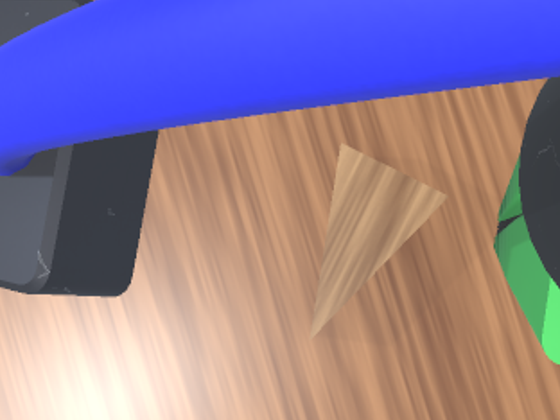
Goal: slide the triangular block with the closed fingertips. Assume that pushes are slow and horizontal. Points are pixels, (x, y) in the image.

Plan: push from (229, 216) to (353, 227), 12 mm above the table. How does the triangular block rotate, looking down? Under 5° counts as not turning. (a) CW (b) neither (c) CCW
b
